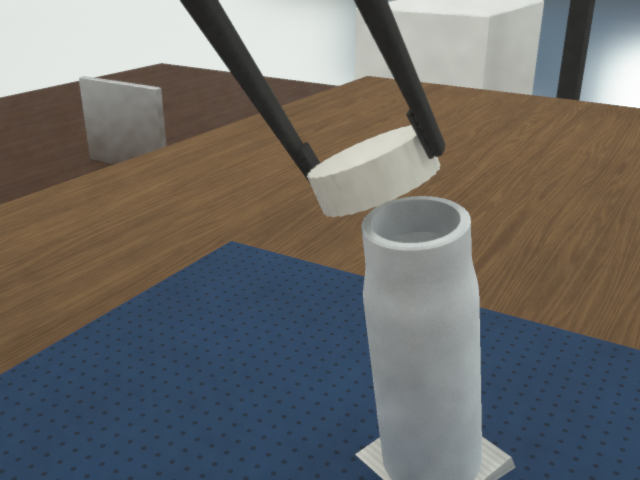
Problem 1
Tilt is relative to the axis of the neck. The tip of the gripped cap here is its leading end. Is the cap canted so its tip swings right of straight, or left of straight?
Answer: Right

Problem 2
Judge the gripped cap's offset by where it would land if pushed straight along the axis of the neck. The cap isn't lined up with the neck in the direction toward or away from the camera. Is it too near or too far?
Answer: Too far

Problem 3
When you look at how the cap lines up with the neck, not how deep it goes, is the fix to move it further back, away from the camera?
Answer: No

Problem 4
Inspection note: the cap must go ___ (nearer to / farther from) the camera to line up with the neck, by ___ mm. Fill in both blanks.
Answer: Nearer to, 9 mm

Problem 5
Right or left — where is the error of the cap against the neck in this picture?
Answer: Left

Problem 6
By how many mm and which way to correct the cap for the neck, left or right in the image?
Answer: 11 mm right

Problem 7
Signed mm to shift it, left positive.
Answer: -11 mm

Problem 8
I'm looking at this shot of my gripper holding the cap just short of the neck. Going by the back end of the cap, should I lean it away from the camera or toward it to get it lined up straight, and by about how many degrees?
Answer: Toward the camera, 12°
